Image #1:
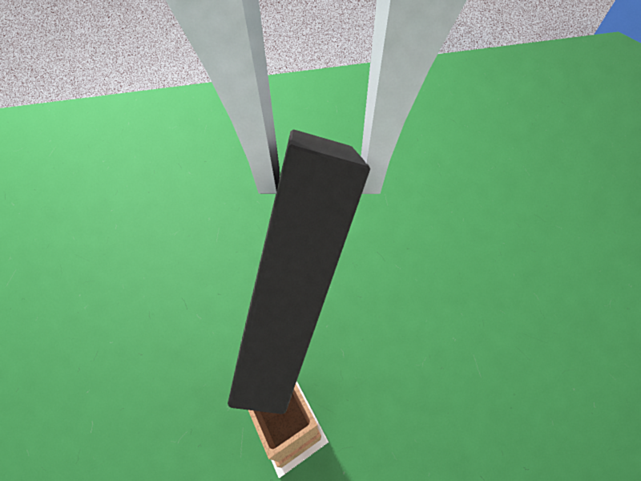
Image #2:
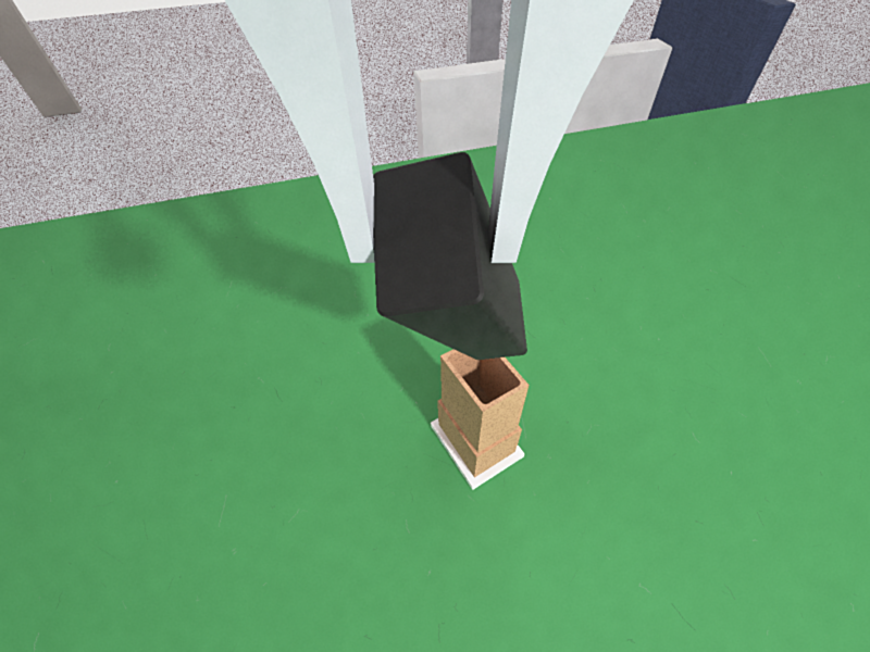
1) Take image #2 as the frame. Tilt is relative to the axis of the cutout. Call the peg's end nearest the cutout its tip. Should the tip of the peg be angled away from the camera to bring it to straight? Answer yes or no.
no

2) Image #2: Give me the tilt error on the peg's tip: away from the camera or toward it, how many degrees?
Away from the camera, 31°

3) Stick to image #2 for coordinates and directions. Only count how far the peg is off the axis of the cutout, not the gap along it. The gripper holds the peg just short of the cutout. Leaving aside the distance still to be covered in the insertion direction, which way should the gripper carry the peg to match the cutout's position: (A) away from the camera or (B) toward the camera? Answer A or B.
A

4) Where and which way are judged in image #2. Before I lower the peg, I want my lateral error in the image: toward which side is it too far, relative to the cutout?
The right.

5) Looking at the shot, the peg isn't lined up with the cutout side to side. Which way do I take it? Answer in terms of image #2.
Left

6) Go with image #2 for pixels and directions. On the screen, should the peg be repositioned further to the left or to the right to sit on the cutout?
It should be repositioned further to the left.

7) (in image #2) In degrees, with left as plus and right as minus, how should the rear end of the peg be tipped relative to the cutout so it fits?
-10°

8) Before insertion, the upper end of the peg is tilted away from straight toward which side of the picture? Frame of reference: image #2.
Left

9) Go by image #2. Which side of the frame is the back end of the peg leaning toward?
Left

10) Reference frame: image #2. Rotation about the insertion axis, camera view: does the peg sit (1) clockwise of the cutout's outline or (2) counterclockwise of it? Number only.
1

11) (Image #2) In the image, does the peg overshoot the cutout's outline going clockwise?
Yes.
